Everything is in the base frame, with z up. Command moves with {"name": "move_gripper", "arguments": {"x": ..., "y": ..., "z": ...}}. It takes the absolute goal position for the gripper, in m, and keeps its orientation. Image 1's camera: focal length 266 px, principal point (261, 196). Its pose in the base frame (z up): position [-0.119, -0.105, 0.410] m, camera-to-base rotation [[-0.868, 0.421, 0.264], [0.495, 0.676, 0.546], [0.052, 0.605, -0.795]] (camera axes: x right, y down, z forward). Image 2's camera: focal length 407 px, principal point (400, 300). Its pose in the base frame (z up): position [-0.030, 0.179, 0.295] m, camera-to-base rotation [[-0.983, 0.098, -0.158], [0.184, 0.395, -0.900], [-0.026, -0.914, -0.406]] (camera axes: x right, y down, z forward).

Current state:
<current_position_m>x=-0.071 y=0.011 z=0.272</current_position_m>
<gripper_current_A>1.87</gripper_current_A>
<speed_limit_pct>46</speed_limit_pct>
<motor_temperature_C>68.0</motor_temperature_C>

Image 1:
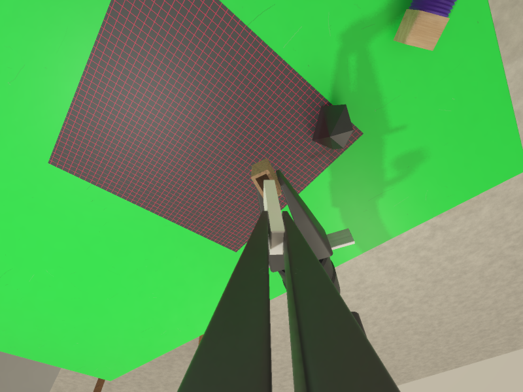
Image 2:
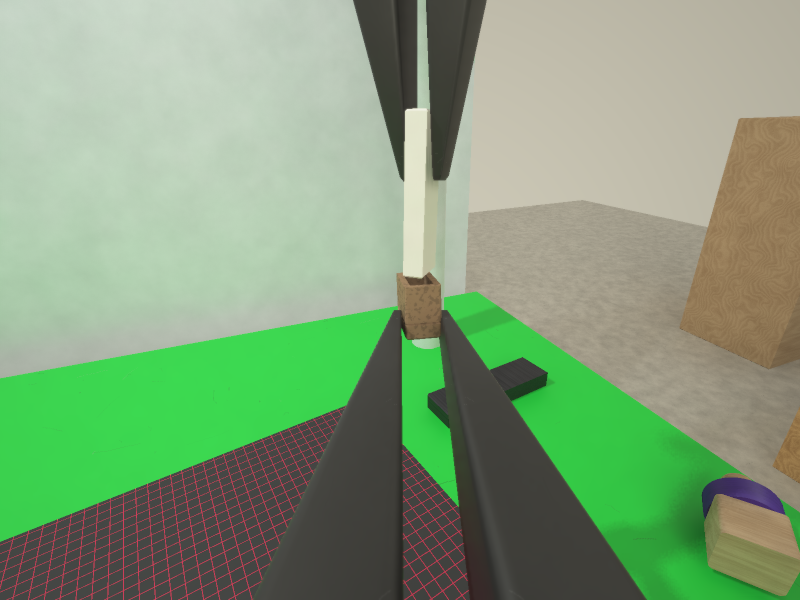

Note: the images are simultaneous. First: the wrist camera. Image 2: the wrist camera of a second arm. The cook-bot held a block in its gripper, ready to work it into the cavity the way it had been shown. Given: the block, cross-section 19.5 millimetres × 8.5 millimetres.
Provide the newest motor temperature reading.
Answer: 68.0 C
